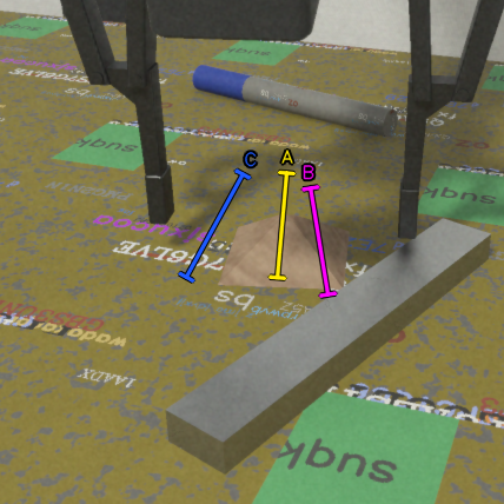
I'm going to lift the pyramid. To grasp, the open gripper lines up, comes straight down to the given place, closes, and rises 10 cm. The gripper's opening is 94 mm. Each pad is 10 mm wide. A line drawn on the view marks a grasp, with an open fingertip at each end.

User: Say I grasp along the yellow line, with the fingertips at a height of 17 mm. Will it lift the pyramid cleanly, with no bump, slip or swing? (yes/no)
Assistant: no
